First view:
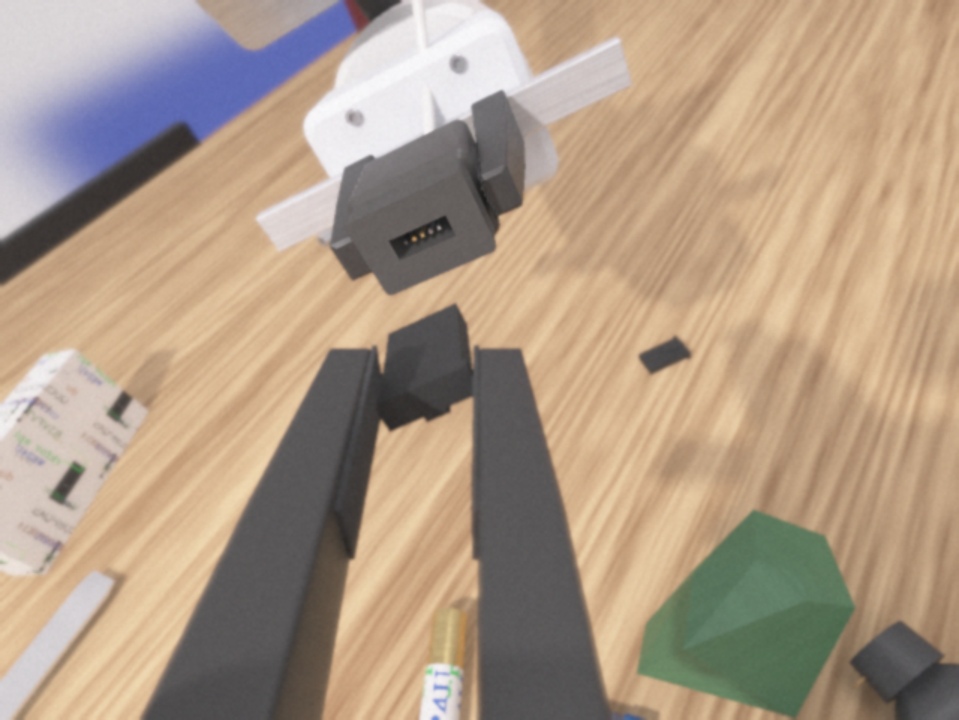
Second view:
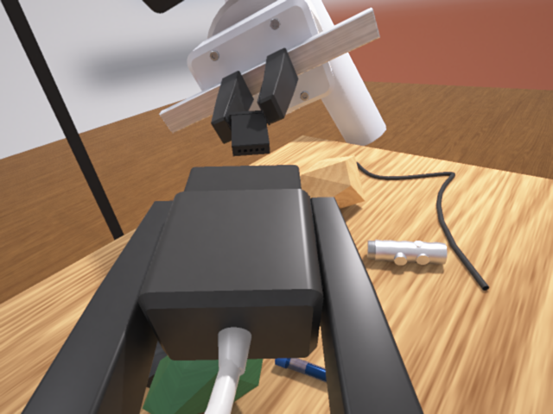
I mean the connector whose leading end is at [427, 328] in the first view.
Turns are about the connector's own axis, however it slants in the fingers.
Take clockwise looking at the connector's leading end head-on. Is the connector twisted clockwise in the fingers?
yes
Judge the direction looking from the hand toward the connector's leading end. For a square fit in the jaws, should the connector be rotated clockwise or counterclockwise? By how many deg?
24 degrees clockwise
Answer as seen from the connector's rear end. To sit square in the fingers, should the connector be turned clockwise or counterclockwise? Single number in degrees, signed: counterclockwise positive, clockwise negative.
-24
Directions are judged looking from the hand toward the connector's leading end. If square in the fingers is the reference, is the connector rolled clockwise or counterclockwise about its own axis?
counterclockwise
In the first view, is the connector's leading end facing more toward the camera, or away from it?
away
